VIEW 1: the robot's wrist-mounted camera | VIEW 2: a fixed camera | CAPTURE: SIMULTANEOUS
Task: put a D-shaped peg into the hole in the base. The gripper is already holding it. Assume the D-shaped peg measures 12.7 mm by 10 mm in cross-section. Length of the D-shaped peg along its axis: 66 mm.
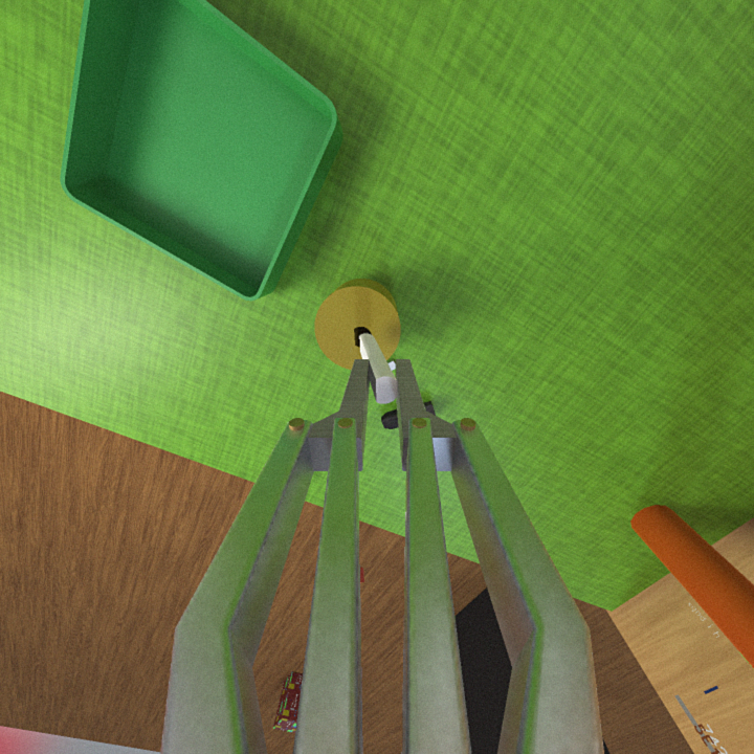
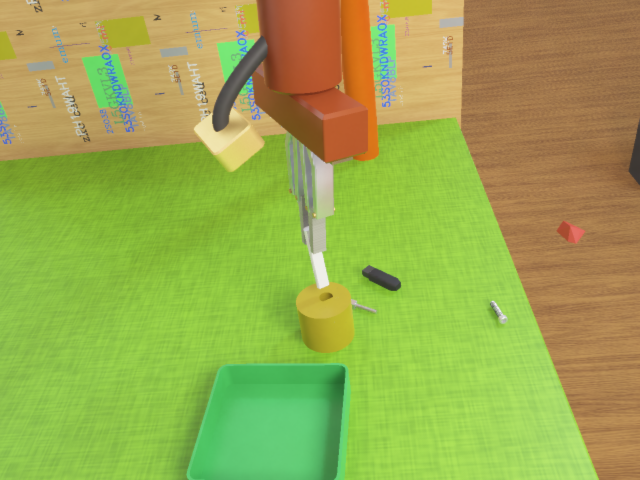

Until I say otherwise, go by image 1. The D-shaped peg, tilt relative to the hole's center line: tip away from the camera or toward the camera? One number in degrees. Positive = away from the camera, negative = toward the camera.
+3
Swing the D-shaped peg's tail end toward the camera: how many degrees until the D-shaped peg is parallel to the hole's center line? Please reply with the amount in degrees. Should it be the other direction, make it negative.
-3
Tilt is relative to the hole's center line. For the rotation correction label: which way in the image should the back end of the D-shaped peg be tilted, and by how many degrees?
Left, 10°
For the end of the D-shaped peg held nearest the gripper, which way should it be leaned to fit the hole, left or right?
left
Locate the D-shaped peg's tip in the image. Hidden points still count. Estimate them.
(365, 343)
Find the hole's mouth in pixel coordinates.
(361, 337)
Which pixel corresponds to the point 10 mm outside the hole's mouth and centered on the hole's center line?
(360, 341)
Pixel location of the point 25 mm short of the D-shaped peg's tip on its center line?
(371, 356)
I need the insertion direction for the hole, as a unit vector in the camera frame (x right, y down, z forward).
[0.00, -0.41, 0.91]
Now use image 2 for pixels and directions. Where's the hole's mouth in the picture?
(325, 296)
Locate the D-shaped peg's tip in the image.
(323, 285)
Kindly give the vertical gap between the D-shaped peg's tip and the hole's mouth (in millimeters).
13
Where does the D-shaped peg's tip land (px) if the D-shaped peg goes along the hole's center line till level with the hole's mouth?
(324, 294)
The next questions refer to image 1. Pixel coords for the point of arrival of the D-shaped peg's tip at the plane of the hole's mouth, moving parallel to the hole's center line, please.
(366, 337)
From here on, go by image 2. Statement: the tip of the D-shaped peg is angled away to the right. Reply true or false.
true
